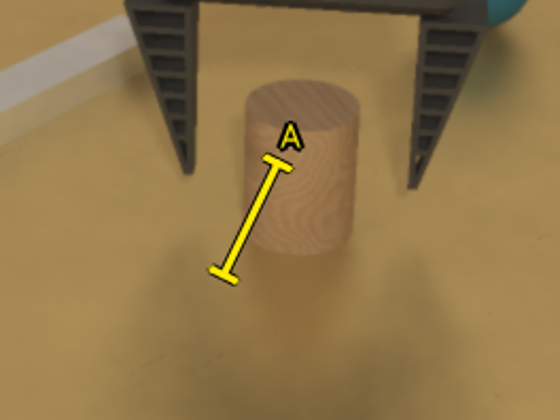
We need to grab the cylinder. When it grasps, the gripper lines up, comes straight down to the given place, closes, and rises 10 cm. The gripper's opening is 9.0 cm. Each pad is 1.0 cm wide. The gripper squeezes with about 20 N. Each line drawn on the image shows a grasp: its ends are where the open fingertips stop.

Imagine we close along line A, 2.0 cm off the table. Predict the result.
A finger hits the cylinder on the way in.
